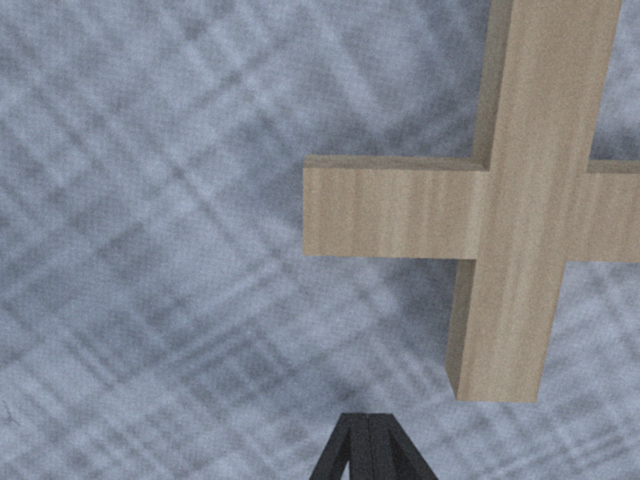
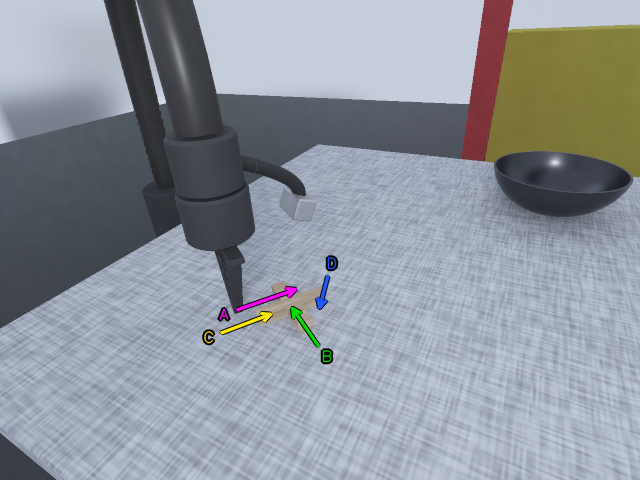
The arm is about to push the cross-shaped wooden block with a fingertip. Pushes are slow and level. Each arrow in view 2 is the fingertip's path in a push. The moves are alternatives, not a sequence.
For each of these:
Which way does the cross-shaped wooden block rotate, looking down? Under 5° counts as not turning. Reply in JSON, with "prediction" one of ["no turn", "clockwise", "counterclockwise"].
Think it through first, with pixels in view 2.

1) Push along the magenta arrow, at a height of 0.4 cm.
Center of mass: [291, 305]
Path: [237, 309] to [295, 289]
Looking along the push, its line passes 2.5 cm left of the center of mass.
Pushing on the left turns it clockwise.
Answer: {"prediction": "clockwise"}

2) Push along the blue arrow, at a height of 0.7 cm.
Center of mass: [291, 305]
Path: [327, 276] to [319, 307]
Looking along the push, its line passes 3.1 cm left of the center of mass.
Pushing on the left turns it clockwise.
Answer: {"prediction": "clockwise"}
